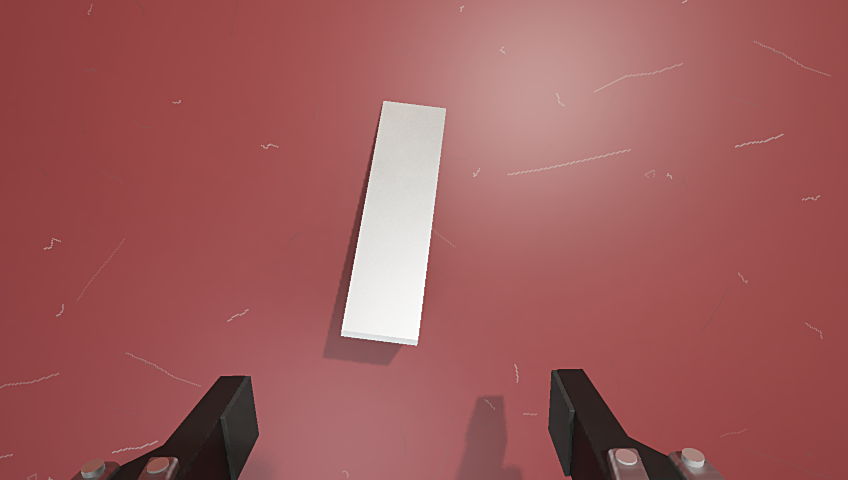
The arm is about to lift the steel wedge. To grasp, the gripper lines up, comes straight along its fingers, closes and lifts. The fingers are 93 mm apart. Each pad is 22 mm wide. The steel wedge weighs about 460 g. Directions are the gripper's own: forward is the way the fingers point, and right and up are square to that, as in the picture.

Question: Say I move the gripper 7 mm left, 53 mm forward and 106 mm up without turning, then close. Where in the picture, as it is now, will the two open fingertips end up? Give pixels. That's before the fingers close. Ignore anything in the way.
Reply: [249, 61] and [508, 53]

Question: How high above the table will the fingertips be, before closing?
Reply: 37 mm

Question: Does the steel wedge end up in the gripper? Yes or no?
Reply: No

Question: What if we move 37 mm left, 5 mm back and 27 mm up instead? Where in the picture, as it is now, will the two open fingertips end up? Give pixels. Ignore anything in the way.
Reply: [111, 339] and [429, 333]

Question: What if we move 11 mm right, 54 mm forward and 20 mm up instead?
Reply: [320, 283] and [547, 278]
